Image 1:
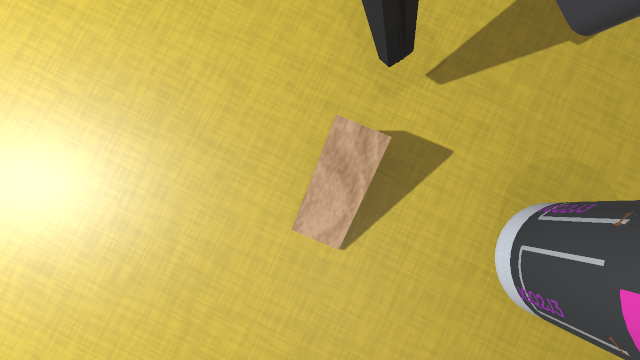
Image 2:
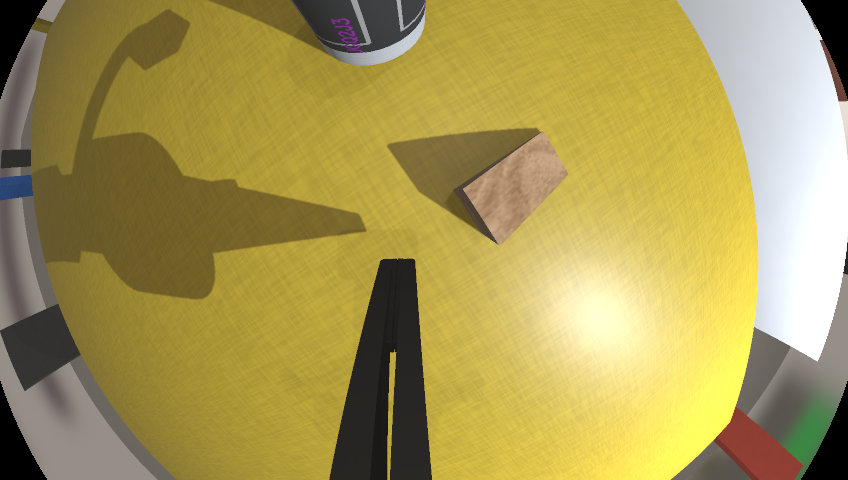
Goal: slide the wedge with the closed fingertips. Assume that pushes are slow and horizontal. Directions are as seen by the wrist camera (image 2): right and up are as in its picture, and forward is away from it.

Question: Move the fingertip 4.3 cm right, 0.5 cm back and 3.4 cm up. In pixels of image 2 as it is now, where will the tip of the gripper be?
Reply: (501, 183)

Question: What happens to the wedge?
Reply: It slides, and turns clockwise by about 10° (seen from above).
